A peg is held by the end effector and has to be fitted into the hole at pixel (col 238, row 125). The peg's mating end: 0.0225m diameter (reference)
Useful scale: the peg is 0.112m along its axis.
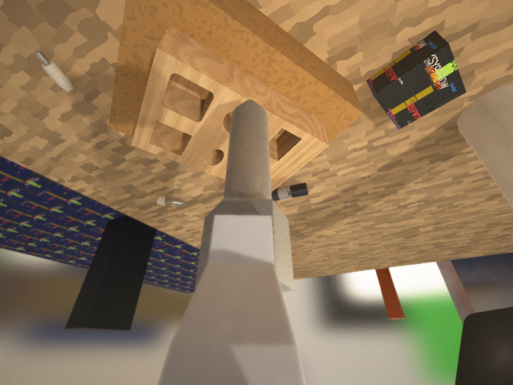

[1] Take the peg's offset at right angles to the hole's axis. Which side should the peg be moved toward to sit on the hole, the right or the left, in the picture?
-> left

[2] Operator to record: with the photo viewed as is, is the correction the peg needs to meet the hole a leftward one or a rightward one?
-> Leftward

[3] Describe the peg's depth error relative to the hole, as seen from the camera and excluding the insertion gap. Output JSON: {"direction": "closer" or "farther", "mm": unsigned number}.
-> {"direction": "closer", "mm": 31.1}

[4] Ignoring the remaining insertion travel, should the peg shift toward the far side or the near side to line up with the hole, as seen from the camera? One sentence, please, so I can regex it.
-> It should shift toward the far side.

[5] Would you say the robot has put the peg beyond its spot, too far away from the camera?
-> No
